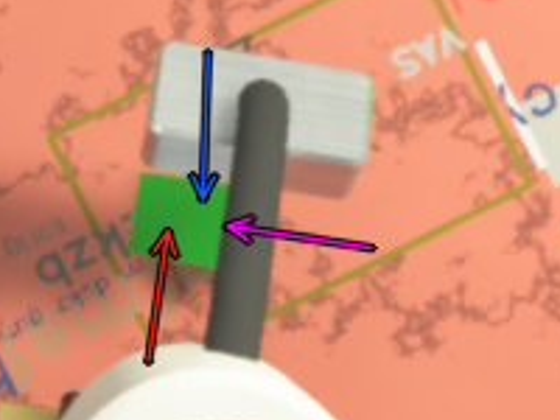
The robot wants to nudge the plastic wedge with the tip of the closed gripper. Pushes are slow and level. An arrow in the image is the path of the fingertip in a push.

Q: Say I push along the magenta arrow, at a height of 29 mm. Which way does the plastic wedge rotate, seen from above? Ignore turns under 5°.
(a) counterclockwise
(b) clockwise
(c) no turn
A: c
